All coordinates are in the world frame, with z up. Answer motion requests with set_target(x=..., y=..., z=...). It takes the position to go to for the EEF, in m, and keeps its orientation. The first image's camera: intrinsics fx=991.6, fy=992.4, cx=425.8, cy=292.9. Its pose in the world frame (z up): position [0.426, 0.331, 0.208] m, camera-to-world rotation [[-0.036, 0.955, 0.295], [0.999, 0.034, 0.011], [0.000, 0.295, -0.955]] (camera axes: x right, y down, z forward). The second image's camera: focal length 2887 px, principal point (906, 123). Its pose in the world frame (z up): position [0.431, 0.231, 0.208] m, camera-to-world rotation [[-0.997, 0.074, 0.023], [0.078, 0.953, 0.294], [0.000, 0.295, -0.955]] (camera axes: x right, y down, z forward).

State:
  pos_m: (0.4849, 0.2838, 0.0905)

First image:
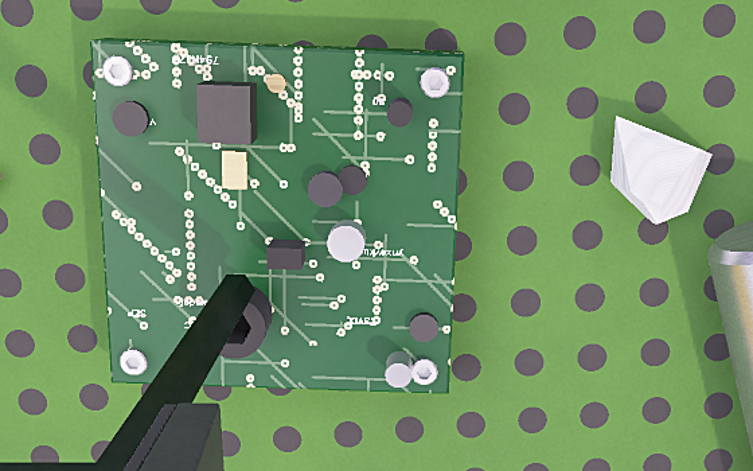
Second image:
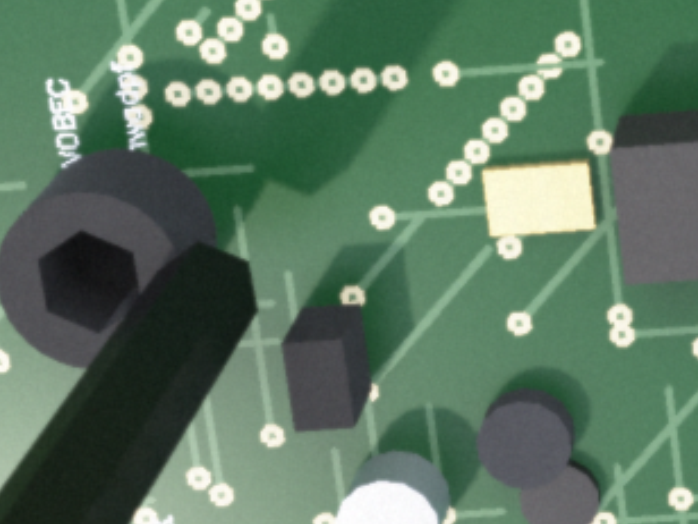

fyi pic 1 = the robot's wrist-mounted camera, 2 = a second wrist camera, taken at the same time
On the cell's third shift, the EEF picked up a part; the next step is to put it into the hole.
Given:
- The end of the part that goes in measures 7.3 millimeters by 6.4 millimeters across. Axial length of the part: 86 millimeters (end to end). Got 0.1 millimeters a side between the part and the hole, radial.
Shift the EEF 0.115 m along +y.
set_target(x=0.4849, y=0.3988, z=0.0905)
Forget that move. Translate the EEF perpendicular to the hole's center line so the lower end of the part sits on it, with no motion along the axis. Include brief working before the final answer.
Now at (0.4849, 0.2838, 0.0905)
Move by (0.0082, -0.0011, 0.0000)
x: 0.4849 + 0.0082 = 0.4931
y: 0.2838 - 0.0011 = 0.2827
z: 0.0905 + 0.0000 = 0.0905
Final answer: set_target(x=0.4931, y=0.2827, z=0.0905)
